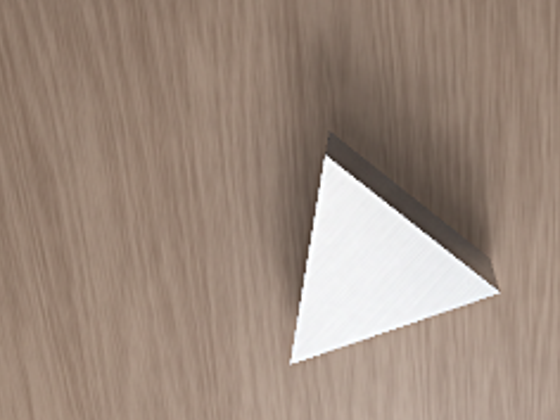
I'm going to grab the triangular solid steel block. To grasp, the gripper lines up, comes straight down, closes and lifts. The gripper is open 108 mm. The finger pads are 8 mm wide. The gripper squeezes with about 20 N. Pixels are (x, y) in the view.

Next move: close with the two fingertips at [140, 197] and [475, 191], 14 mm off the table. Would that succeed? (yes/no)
no
